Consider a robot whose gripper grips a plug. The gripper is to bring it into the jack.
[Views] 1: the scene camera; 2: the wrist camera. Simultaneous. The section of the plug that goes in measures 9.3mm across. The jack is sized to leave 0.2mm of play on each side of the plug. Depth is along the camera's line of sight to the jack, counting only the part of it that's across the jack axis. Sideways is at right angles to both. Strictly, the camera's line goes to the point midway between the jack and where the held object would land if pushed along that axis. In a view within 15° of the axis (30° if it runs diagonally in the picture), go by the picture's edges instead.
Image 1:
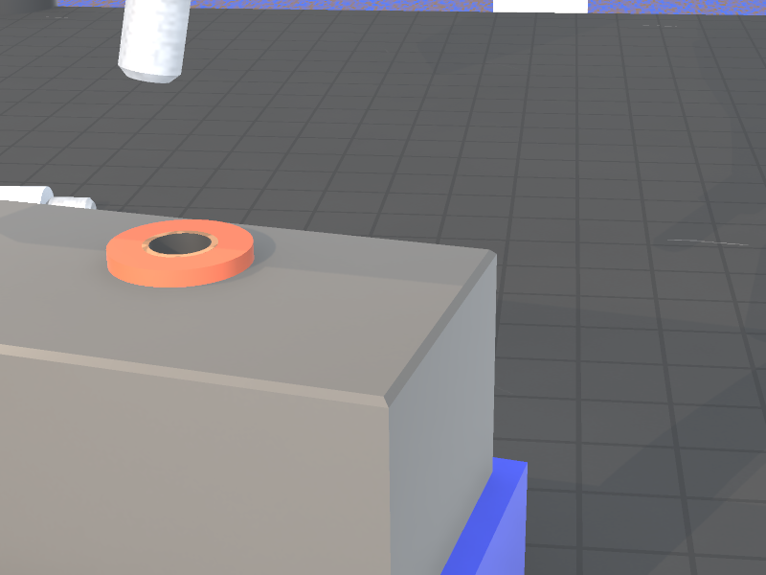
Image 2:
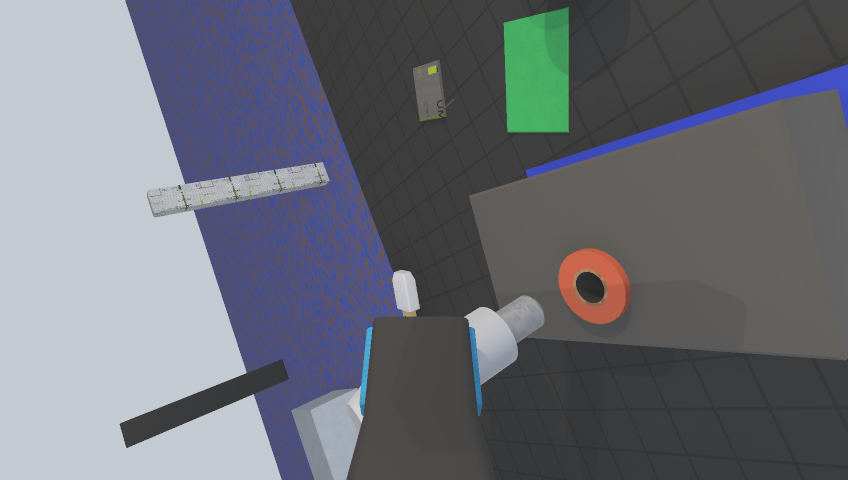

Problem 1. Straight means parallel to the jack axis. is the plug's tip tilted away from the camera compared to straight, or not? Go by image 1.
no

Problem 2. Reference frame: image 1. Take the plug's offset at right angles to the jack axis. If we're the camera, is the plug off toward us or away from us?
toward us

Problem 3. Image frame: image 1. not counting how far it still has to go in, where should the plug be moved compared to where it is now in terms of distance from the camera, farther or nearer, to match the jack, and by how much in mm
farther, 1.0 mm

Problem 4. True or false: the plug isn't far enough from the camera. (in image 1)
True

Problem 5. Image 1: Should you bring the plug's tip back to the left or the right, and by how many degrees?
The right, 11°

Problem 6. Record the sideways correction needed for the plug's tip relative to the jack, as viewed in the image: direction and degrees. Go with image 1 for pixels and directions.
Right, 11°

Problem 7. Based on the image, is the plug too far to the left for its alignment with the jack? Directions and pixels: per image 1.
Yes

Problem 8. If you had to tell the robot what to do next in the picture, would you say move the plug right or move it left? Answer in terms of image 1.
I'd say move it right.
